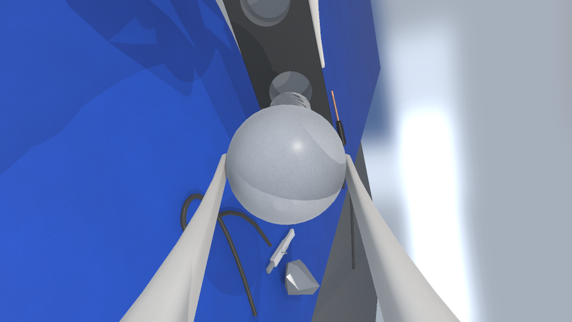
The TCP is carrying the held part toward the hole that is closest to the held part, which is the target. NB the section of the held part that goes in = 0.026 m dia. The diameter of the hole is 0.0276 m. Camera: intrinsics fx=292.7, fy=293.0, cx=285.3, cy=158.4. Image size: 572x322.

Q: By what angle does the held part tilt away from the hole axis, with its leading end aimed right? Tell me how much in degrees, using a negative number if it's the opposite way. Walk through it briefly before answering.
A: Leading end at (290, 110)
50 mm back along its center line: (286, 155)
If it were straight, that would be at (289, 158)
The difference has a component of 2.9 px left
At about 2.13 px/mm, that's 2.9 / 2.13 = 1.4 mm
Its tail end leans asin(1.4 / 50) = 2° that way, so its leading end points right
=> 2
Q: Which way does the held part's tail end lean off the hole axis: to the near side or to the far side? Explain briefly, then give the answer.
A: Leading end at (290, 110)
50 mm back along its center line: (286, 155)
If it were straight, that would be at (289, 158)
The difference has a component of 2.7 px to the near side
At about 1.75 px/mm, that's 2.7 / 1.75 = 1.5 mm
Its tail end leans asin(1.5 / 50) = 2° that way, so its leading end points to the far side
=> Near side
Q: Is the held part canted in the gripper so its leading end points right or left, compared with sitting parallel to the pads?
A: Right
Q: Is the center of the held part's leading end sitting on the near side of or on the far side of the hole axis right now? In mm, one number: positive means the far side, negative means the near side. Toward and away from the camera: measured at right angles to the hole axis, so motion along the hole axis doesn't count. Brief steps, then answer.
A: Leading end at (290, 110), hole at (290, 92)
Gap along the axis ≈ 16.1 mm
Pushed straight in, it lands at (290, 99)
Its miss has a component of 7.5 px to the far side
Scale that way ≈ 1.45 px/mm
Offset = 7.5 / 1.45 = 5.2 mm
=> 5.2
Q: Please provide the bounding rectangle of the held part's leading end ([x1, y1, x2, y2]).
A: [271, 92, 309, 128]
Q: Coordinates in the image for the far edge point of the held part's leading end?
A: (290, 128)
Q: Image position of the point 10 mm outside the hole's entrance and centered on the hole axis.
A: (290, 98)
